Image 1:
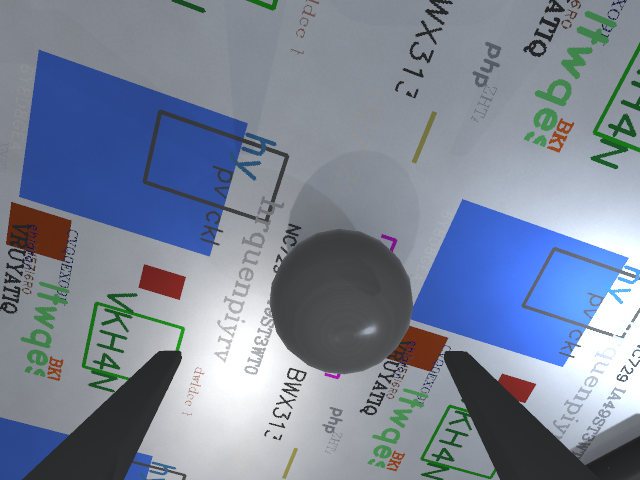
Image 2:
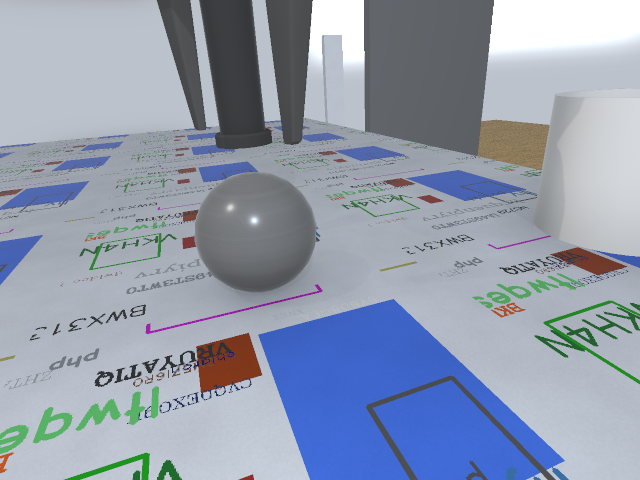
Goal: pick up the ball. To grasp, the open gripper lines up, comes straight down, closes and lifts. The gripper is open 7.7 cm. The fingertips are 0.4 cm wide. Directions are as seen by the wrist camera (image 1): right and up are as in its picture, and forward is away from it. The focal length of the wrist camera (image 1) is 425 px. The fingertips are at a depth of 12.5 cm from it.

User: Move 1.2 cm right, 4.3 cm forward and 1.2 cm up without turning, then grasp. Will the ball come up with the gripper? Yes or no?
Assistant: Yes

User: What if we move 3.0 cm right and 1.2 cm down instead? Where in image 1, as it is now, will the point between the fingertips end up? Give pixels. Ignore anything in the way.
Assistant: [416, 396]

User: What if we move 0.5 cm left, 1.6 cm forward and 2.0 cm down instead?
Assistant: [300, 402]
